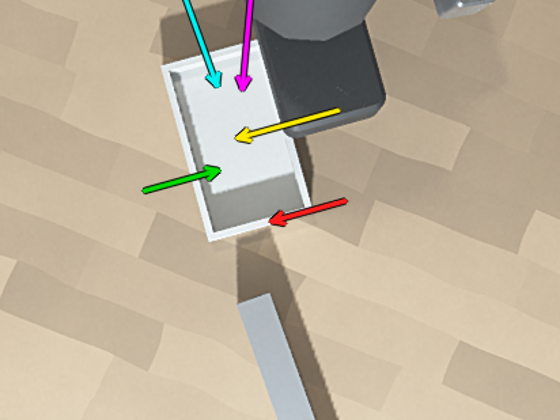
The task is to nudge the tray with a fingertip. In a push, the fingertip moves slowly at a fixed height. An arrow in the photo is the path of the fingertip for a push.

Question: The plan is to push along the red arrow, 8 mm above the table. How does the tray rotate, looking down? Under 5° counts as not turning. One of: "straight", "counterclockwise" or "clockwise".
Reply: clockwise
